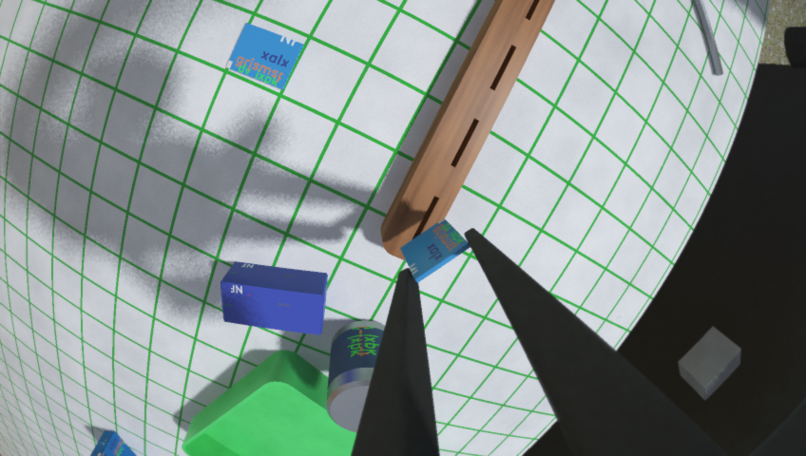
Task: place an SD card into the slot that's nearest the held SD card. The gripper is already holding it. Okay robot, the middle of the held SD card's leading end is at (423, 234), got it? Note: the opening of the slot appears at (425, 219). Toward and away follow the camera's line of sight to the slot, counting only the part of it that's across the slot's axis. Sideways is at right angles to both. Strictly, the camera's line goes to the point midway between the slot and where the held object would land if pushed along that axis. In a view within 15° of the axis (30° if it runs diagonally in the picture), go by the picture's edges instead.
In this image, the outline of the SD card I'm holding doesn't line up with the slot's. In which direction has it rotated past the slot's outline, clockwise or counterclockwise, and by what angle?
Clockwise, 31°.

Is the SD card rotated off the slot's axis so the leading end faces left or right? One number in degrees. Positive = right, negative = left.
-4

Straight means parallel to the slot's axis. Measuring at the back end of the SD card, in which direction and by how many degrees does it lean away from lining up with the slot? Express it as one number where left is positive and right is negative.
-4°

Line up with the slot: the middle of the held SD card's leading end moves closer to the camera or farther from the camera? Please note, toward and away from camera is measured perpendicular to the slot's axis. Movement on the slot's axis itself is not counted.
closer

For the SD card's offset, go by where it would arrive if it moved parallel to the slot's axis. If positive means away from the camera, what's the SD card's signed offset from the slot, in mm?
+2 mm

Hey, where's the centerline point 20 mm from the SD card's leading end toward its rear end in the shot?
(434, 251)

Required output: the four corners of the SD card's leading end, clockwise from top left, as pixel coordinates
(399, 247), (444, 217), (446, 221), (402, 251)

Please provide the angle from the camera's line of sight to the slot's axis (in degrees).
21

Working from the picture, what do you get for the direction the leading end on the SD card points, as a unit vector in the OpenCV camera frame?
[-0.18, -0.32, 0.93]

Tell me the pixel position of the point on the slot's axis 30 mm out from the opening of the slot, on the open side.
(438, 242)

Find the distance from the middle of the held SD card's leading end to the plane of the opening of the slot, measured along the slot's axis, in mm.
10

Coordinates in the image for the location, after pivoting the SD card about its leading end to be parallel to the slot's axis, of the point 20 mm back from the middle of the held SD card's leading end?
(431, 251)

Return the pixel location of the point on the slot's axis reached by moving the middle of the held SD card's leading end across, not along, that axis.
(428, 226)

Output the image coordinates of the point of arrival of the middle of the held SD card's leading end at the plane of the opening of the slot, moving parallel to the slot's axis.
(419, 227)
